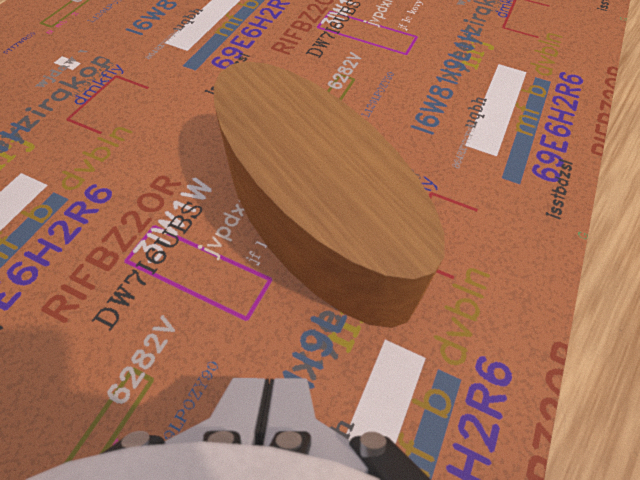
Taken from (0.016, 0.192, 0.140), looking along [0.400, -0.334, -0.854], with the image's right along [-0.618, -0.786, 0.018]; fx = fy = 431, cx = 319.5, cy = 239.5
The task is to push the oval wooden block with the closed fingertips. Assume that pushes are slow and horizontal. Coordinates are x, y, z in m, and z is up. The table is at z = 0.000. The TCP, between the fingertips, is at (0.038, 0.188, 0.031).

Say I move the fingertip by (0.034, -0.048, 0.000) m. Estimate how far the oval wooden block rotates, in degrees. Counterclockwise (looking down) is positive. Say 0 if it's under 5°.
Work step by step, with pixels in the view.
The push goes from (270, 406) to (334, 213).
In the view, it goes mostly up.
The center of mass is at (315, 188). Projected to the push's height, it's at (316, 166).
The push's line passes right of the center of mass.
Pushing up, right of the center of mass, turns it counterclockwise.
Answer: 17

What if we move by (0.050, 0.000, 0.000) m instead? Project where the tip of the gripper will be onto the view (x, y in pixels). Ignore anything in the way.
(169, 260)

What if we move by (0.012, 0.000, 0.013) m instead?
(235, 351)

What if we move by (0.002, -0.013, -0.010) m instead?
(309, 377)
